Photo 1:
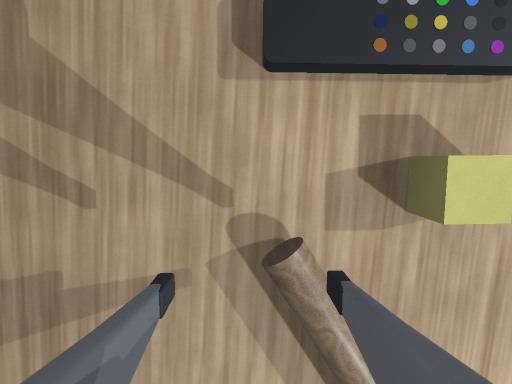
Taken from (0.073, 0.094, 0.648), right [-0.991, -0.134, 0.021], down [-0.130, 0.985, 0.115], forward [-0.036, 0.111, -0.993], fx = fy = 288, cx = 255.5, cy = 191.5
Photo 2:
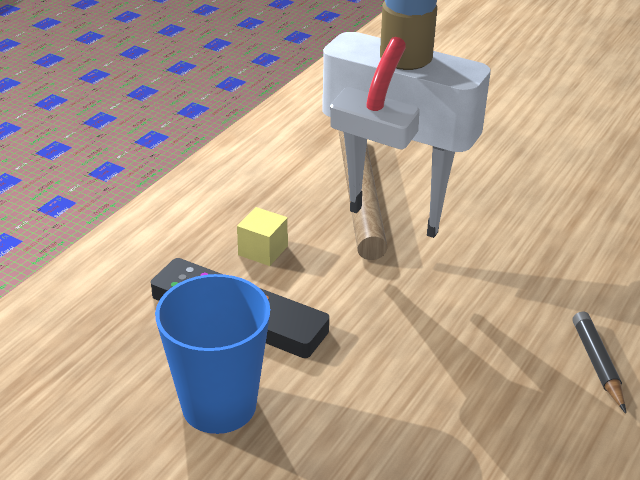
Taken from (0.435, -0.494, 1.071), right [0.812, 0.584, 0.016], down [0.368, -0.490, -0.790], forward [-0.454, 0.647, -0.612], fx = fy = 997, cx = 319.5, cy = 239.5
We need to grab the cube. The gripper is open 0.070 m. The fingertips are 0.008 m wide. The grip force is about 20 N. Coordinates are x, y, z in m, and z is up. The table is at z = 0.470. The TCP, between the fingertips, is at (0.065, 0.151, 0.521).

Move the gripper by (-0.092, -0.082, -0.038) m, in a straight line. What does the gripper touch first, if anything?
The cube
